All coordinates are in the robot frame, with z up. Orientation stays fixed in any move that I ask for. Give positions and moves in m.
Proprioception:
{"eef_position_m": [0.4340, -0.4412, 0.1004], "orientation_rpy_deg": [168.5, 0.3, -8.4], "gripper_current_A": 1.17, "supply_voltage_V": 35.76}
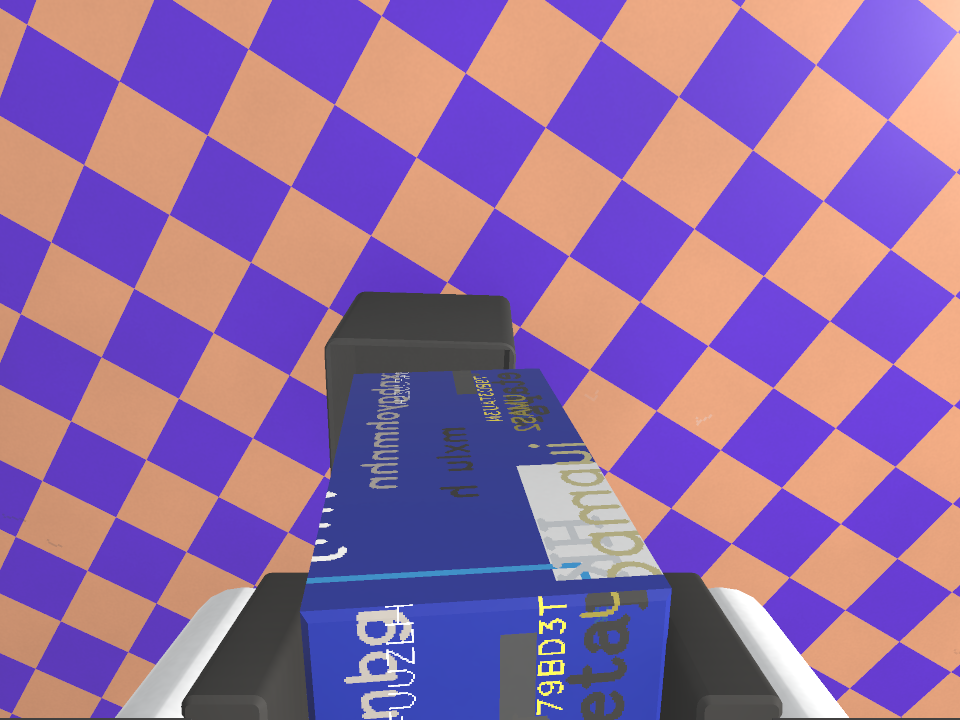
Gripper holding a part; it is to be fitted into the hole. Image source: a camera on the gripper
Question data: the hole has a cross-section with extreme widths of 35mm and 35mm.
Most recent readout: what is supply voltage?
35.76 V

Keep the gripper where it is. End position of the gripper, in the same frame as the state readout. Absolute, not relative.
[0.4340, -0.4412, 0.1004]
